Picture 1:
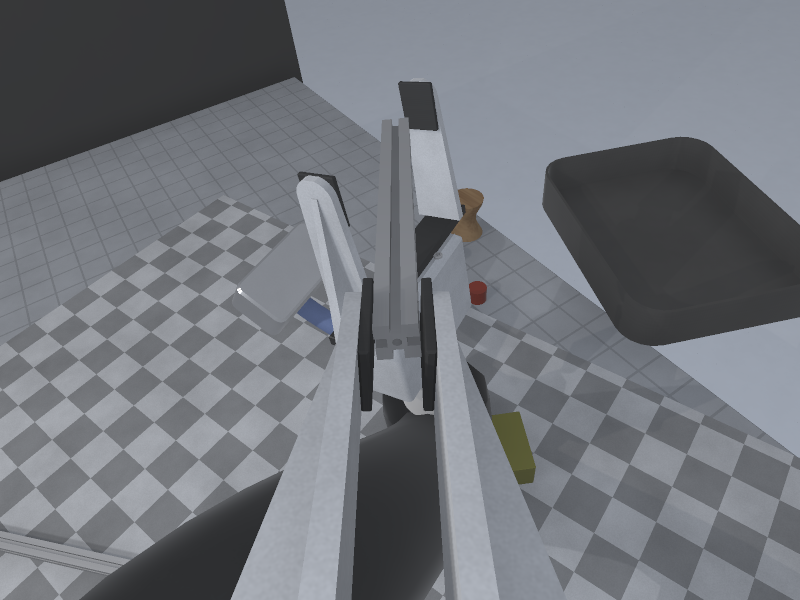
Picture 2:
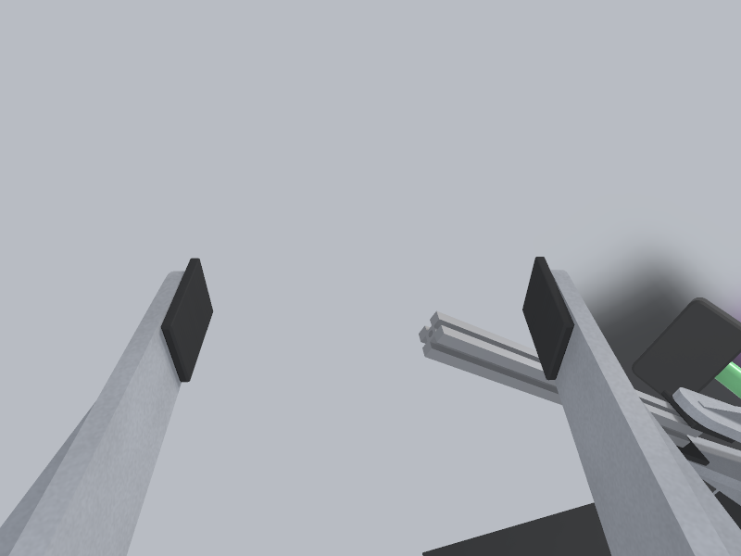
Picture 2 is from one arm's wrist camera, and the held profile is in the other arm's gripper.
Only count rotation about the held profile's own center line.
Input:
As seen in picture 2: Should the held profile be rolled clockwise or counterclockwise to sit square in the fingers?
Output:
Counterclockwise
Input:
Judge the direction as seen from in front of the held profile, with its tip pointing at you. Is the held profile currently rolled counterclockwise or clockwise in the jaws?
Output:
Clockwise
